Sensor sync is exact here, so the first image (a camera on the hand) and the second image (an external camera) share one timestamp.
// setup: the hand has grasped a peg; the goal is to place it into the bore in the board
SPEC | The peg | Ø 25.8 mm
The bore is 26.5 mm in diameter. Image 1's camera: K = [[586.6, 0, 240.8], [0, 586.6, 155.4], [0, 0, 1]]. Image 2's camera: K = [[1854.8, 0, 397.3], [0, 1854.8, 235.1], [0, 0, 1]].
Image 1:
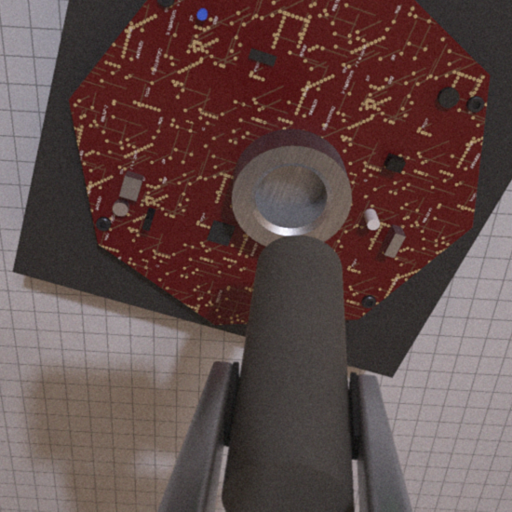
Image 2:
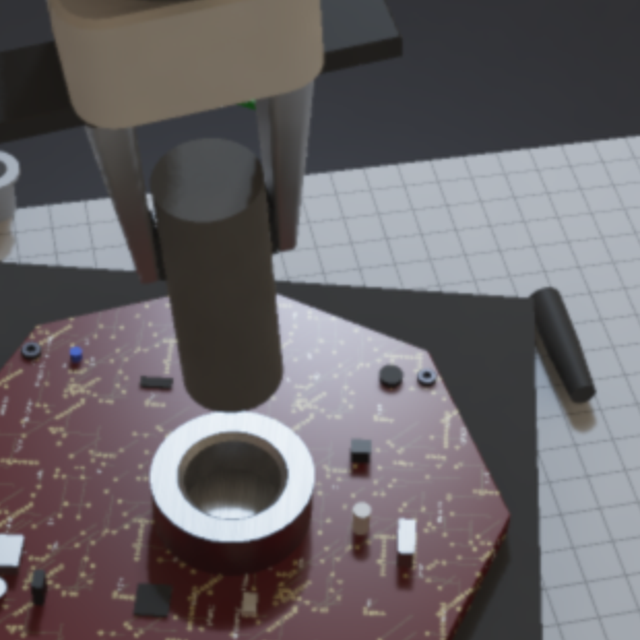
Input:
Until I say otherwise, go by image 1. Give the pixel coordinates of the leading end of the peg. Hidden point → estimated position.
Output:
[299, 270]
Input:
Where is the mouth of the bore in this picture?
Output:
[291, 200]
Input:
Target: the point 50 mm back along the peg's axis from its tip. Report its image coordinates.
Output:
[292, 408]
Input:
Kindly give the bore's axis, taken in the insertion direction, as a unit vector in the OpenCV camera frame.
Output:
[0.02, -0.42, 0.91]
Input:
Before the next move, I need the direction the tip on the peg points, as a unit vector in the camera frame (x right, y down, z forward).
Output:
[0.12, -0.46, 0.88]
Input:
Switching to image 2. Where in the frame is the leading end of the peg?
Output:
[233, 372]
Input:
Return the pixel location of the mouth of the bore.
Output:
[232, 474]
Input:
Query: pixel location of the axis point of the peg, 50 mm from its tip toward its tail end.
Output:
[215, 243]
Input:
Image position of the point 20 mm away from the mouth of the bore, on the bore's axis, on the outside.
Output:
[232, 427]
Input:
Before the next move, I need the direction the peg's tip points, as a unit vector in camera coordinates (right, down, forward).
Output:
[0.02, 0.66, 0.75]
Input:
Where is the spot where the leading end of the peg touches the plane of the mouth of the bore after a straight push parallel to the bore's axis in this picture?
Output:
[233, 475]
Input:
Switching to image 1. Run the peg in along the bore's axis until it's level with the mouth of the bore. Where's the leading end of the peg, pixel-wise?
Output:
[291, 201]
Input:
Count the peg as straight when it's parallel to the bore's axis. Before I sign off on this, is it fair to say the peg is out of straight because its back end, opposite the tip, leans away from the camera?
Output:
Yes
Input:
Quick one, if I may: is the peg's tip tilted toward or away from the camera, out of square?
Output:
Toward
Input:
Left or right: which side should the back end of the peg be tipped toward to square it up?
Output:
Right
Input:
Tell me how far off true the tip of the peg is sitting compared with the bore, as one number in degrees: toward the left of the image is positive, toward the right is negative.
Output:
-5.8°
